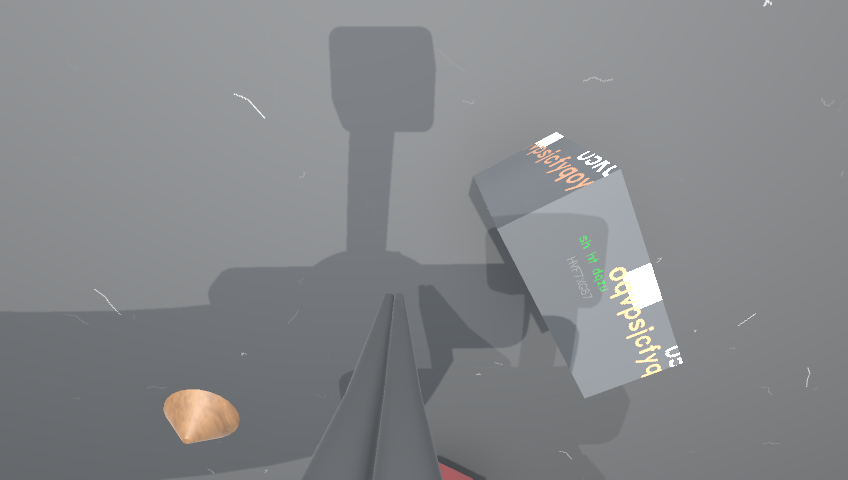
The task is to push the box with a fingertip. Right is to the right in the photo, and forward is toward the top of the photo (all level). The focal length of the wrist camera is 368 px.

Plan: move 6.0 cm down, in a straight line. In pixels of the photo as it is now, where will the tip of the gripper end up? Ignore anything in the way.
(401, 235)

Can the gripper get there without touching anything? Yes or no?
No
